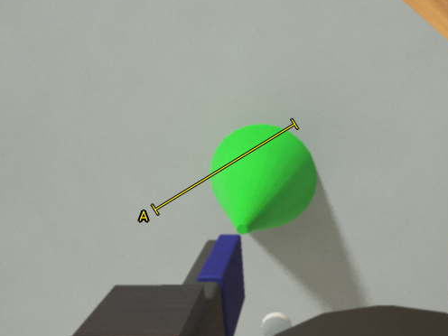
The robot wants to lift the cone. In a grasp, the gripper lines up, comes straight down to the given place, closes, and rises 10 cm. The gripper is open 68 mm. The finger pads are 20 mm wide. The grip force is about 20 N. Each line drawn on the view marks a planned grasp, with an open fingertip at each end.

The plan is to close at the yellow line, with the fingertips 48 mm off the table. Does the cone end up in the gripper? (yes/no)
no
